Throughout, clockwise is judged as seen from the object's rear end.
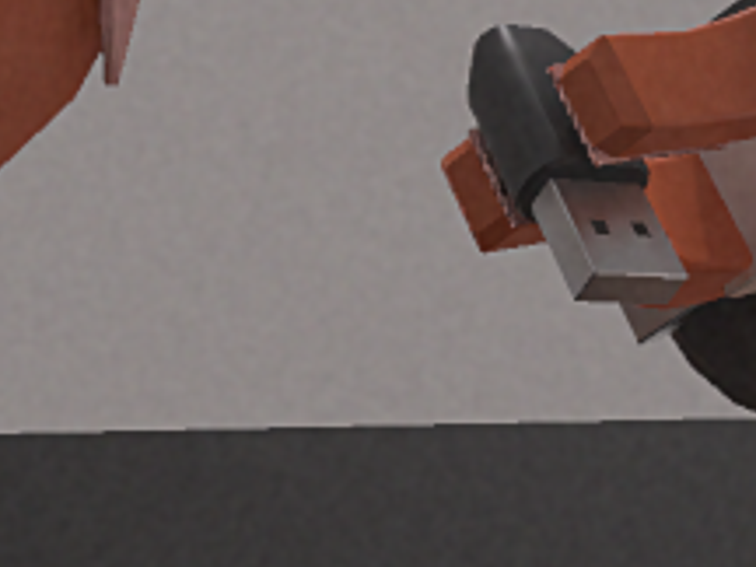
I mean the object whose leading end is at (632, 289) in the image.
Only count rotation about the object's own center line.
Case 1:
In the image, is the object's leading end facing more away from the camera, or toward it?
Toward
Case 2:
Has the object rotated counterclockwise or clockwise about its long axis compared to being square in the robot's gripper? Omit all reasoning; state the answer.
Clockwise
